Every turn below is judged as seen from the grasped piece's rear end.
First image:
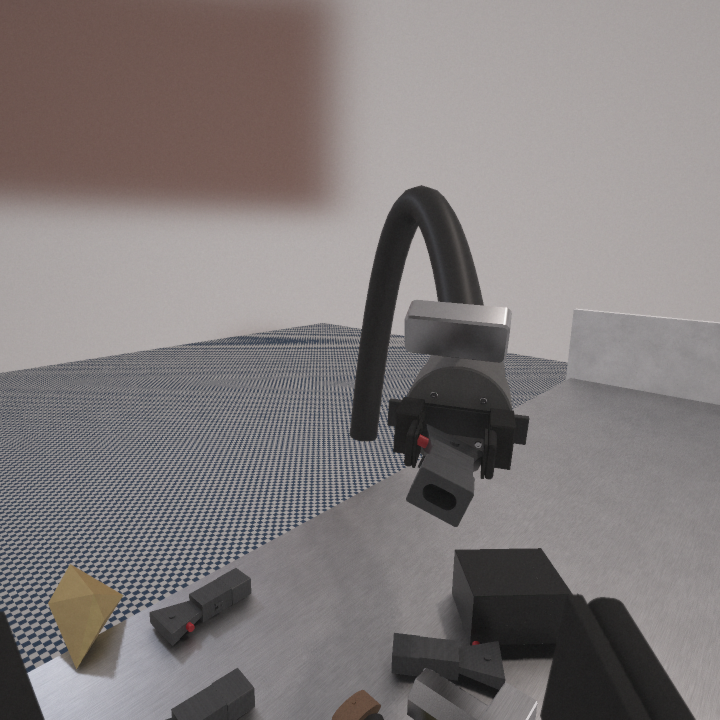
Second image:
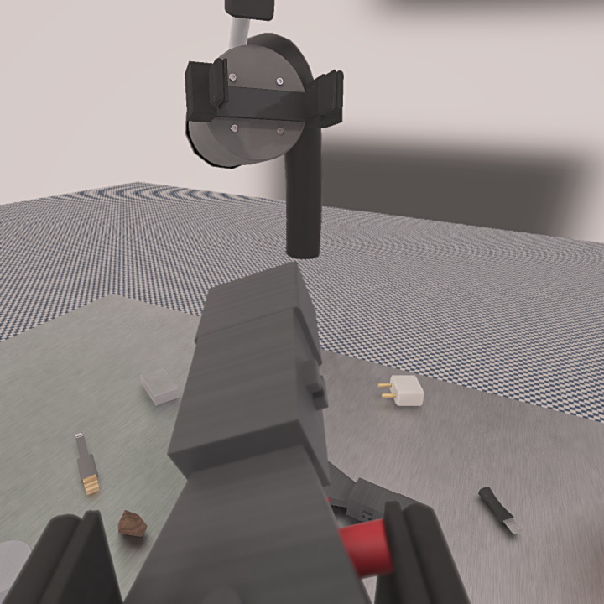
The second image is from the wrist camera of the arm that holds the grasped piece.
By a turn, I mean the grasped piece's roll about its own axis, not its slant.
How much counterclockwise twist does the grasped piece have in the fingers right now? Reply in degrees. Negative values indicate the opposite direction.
19
